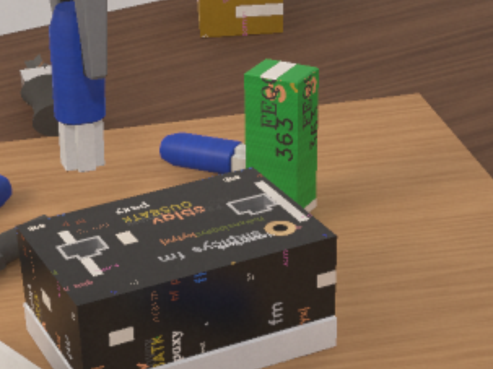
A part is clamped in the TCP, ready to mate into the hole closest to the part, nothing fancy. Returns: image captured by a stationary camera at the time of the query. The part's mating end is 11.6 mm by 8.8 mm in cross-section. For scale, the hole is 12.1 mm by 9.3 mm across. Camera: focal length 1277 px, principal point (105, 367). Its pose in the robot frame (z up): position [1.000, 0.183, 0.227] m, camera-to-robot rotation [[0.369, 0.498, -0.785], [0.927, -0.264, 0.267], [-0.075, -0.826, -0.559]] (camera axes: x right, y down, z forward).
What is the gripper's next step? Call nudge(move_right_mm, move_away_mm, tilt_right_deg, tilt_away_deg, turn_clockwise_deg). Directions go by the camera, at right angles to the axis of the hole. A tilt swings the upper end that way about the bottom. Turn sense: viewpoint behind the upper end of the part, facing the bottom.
nudge(-2.4, -3.2, -2, 0, -5)
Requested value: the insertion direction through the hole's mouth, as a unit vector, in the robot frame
[0.00, 0.00, -1.00]
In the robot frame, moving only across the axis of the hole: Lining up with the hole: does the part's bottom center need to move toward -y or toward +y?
-y
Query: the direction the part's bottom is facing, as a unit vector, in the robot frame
[-0.01, -0.04, -1.00]
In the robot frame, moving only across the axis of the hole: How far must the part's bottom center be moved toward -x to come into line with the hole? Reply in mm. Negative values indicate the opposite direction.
-2.3
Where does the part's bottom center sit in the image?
(82, 164)
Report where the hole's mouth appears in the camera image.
(82, 247)
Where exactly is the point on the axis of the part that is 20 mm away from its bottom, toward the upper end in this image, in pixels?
(79, 100)
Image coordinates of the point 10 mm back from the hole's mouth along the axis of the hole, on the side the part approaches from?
(79, 218)
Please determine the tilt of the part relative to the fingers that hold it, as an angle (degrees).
11
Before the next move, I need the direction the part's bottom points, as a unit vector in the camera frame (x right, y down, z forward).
[0.04, 0.83, 0.55]
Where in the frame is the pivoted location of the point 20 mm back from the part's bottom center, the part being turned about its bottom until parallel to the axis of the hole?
(76, 100)
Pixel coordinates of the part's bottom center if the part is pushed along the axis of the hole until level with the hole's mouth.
(89, 241)
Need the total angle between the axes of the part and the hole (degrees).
2
